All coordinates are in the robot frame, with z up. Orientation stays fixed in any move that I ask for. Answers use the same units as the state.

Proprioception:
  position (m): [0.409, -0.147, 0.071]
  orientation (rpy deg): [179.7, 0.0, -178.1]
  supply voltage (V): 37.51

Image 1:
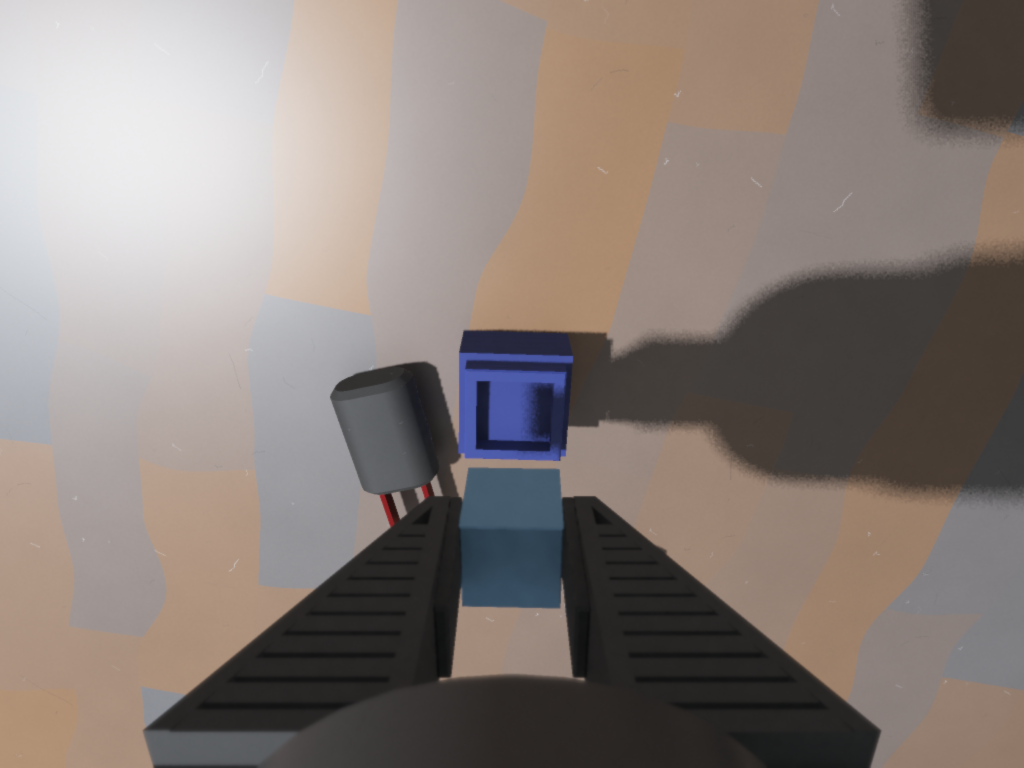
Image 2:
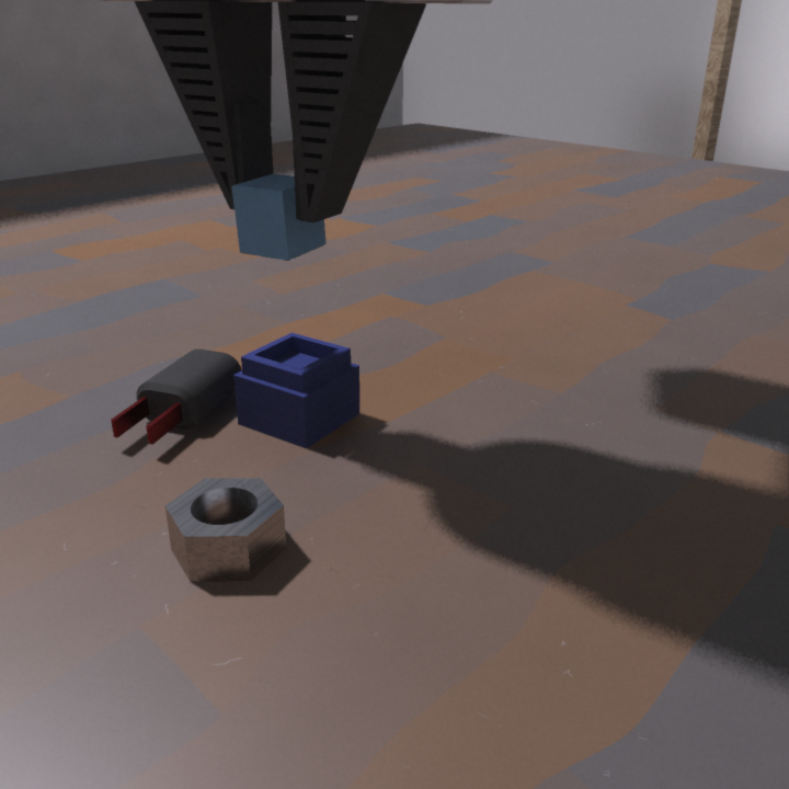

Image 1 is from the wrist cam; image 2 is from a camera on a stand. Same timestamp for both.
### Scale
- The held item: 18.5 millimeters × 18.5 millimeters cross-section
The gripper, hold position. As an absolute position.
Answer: [0.409, -0.147, 0.071]

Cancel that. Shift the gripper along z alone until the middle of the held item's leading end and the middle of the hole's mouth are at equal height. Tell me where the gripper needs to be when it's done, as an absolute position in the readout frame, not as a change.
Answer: [0.409, -0.147, 0.036]
